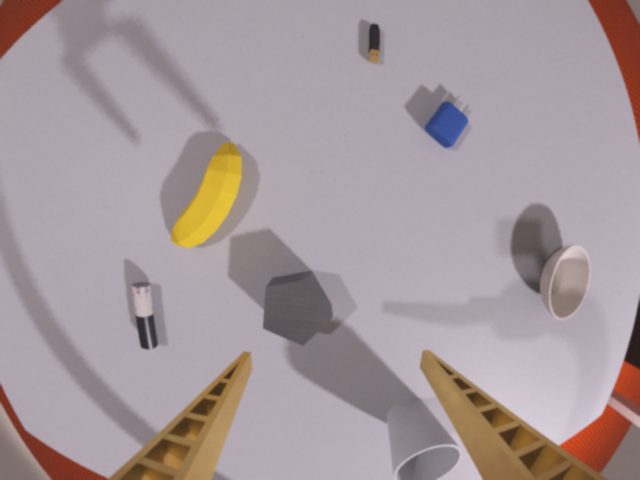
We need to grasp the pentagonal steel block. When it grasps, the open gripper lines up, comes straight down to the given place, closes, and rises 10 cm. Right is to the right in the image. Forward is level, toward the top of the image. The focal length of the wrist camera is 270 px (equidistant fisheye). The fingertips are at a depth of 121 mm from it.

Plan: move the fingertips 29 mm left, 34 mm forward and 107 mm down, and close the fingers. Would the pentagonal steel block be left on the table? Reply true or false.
true
